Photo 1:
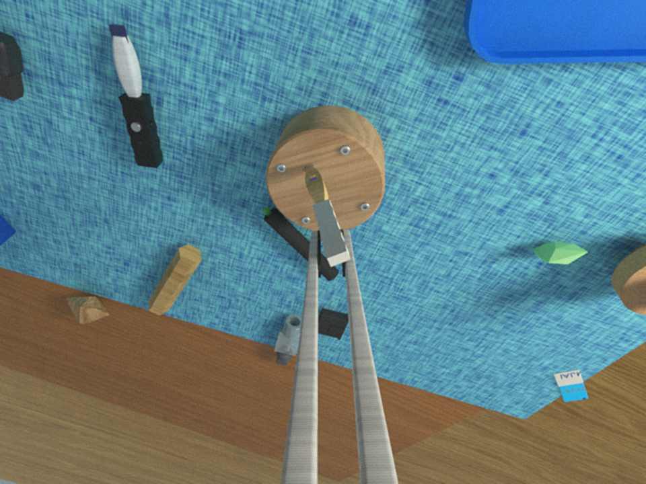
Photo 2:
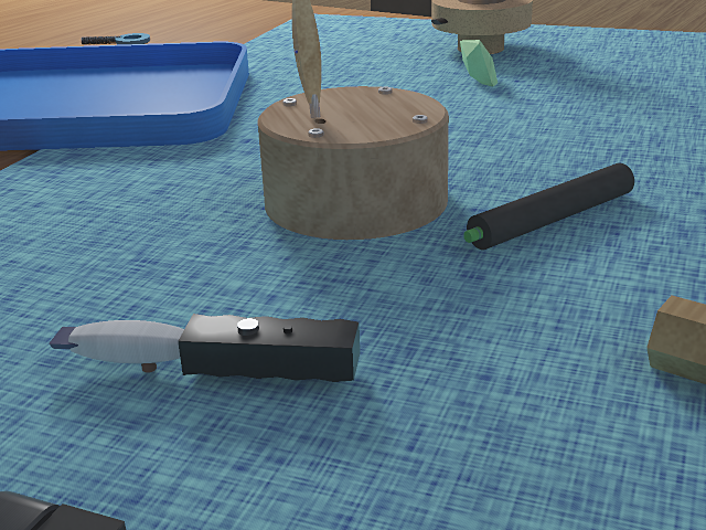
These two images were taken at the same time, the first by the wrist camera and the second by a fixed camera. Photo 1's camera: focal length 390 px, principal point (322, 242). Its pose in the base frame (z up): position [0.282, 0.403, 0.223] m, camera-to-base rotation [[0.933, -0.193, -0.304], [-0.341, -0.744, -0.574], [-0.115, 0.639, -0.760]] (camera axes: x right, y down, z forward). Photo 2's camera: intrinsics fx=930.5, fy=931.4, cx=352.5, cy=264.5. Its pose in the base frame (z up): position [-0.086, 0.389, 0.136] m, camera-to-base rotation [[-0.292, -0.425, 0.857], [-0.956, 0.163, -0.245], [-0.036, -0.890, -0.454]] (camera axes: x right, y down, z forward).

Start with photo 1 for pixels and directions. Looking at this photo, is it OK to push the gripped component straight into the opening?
Not yet. Swing the gripped component's tail end 13° left and 10° farther from the camera, pivoting on its tip. Shift the gripped component 1 mm left and 2 mm farther from the camera. Then guide it straight in.
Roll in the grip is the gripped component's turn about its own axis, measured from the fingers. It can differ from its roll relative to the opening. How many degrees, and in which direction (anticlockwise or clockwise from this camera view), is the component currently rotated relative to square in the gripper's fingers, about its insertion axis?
18°, anticlockwise
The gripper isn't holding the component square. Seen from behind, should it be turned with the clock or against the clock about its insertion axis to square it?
It should be turned with the clock.
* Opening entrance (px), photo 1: (307, 169)
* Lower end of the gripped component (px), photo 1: (310, 167)
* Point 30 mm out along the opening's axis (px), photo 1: (299, 199)
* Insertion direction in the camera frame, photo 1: [0.12, -0.64, 0.76]
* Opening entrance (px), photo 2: (320, 121)
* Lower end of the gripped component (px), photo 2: (315, 117)
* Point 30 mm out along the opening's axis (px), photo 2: (315, 34)
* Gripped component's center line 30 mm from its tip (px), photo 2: (304, 29)
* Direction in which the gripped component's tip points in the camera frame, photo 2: [0.12, 0.97, 0.19]
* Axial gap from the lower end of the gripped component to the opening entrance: 1 mm
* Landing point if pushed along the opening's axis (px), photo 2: (315, 119)
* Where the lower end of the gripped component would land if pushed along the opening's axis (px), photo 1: (310, 166)
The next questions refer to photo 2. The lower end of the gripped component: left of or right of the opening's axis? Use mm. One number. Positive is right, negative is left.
-1
